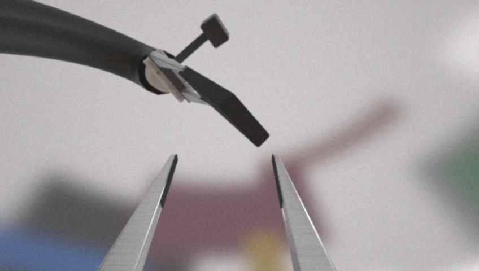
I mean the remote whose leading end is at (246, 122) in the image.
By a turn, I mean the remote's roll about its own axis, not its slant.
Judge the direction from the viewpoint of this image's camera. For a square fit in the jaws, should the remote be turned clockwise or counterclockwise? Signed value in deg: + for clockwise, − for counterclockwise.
5

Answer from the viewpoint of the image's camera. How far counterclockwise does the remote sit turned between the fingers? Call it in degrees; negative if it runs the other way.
5

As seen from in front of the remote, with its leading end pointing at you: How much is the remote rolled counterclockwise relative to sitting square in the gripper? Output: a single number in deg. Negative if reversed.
5
